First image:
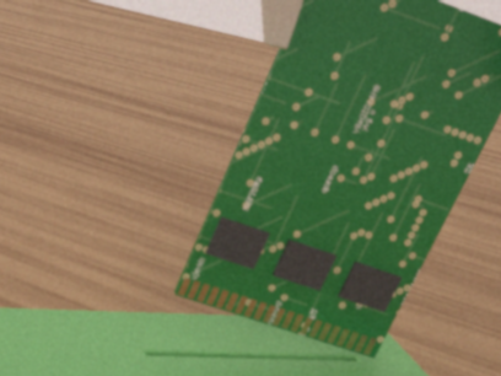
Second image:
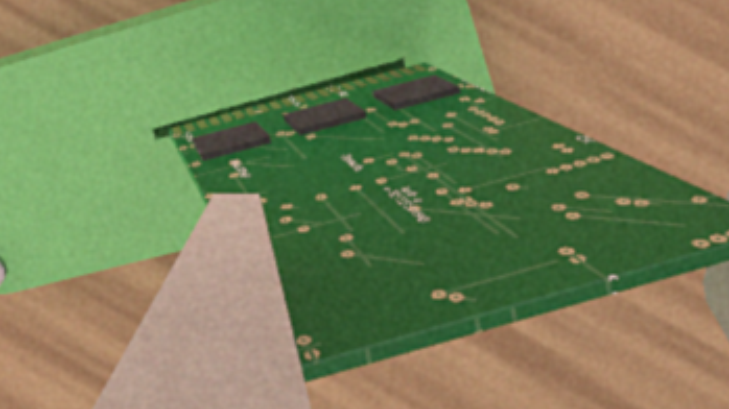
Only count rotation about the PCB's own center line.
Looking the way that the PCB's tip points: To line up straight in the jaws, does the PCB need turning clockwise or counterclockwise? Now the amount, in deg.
clockwise, 11 deg
